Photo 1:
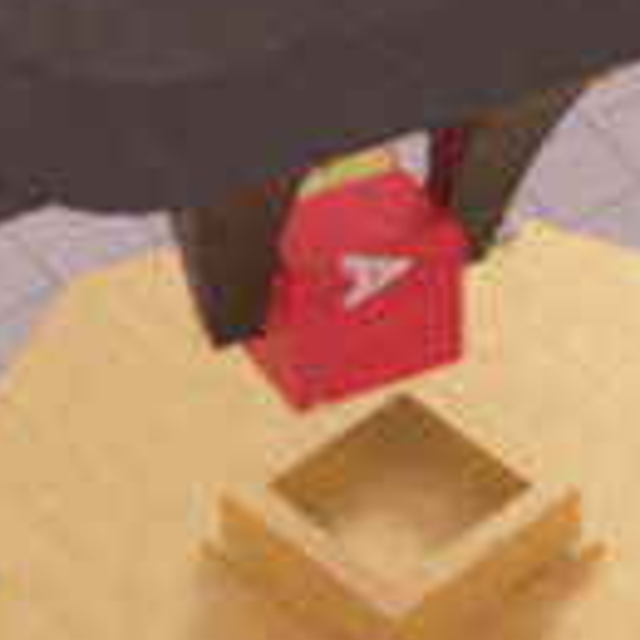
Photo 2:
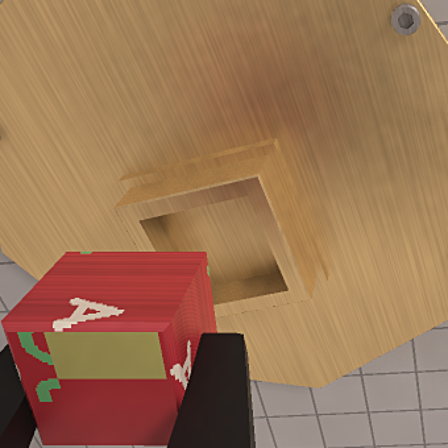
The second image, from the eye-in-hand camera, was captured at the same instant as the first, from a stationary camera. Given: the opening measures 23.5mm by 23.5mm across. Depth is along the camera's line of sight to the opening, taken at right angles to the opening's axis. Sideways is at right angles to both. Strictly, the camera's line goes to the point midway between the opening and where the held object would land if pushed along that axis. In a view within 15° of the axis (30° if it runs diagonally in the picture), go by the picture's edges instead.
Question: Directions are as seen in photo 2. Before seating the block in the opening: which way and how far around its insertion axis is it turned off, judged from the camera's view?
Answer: clockwise 15.8°
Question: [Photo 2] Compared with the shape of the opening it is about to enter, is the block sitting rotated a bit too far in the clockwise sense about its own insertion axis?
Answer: Yes
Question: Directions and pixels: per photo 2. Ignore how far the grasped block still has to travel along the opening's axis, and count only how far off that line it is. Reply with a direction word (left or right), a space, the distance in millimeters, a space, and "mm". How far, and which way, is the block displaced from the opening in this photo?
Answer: left 6 mm
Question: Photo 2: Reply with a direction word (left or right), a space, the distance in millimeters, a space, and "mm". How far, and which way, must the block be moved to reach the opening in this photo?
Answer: right 6 mm
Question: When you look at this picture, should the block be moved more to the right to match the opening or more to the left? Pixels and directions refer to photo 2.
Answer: right
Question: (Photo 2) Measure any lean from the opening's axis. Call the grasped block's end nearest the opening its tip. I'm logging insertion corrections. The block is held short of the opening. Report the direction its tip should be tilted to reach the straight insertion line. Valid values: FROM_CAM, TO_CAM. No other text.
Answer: TO_CAM
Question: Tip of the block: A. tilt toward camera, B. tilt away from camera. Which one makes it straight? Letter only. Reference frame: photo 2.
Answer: A
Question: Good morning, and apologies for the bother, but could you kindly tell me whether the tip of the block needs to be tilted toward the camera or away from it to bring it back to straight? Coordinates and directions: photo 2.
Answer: Toward
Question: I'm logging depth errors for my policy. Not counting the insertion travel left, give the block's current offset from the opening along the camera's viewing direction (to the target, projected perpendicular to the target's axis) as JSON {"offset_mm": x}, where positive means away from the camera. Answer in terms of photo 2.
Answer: {"offset_mm": -2}
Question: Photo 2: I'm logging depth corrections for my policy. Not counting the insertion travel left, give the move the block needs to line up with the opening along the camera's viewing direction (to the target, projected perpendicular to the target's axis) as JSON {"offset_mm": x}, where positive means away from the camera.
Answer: {"offset_mm": 2}
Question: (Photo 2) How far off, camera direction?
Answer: 2 mm too close to the camera.
